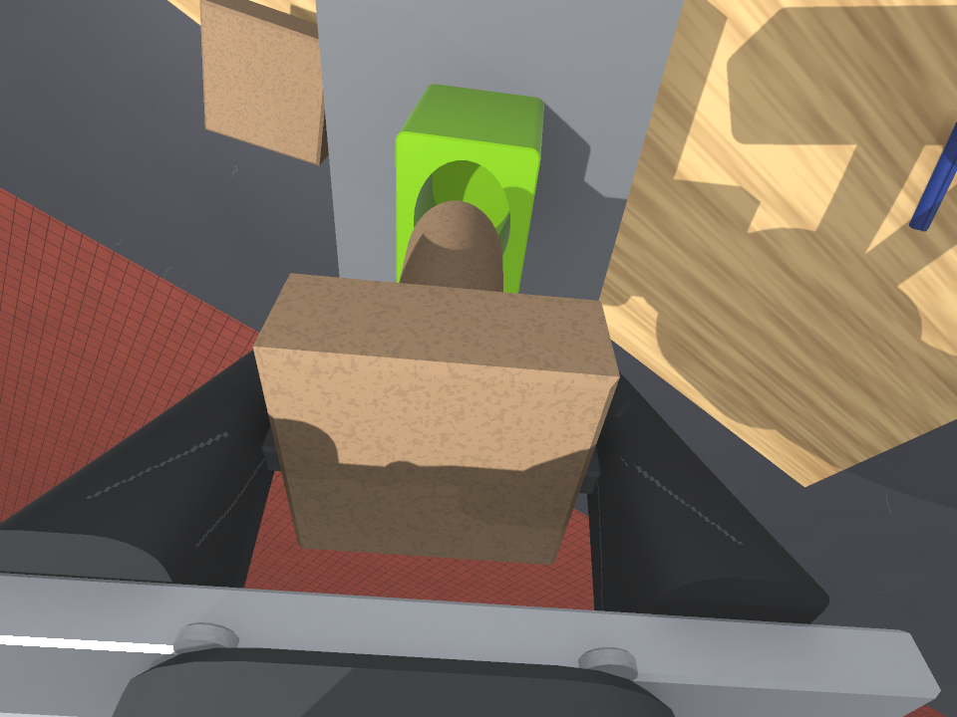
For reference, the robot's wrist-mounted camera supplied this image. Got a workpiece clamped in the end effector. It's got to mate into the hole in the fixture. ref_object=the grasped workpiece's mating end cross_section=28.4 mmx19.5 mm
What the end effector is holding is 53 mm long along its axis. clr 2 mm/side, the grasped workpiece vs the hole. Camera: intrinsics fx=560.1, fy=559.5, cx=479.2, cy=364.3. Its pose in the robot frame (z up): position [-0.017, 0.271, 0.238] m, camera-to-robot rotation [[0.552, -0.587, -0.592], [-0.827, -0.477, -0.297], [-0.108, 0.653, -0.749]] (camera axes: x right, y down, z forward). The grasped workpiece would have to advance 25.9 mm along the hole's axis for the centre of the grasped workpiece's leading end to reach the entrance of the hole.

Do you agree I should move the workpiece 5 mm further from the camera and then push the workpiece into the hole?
No. Tilt the workpiece's rear end 4.9 deg to the left, pivoting on its tip. Then make that move, and slide it straight in.

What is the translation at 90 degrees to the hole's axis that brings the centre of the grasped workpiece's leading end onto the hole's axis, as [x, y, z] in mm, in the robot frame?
[-4.8, -0.8, 0.0]

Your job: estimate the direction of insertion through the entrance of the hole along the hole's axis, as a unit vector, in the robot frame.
[0.00, 0.00, -1.00]

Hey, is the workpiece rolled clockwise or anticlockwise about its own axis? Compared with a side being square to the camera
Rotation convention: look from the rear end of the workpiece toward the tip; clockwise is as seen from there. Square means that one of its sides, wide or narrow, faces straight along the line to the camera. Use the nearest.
Anticlockwise

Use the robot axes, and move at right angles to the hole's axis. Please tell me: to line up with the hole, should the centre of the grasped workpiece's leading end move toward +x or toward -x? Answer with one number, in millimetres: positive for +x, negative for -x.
-5

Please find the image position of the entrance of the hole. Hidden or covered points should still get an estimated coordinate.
(461, 226)

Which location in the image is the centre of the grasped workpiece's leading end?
(454, 267)

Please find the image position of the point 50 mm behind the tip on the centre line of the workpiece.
(433, 464)

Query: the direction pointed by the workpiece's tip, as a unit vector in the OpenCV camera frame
[0.02, -0.66, 0.75]

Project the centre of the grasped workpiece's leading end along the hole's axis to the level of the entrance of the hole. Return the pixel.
(469, 209)
